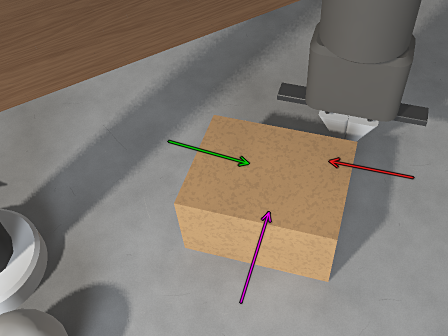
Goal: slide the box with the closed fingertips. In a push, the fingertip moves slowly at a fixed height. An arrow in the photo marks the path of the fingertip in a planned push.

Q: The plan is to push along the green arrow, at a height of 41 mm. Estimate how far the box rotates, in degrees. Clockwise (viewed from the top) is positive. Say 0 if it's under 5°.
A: 9
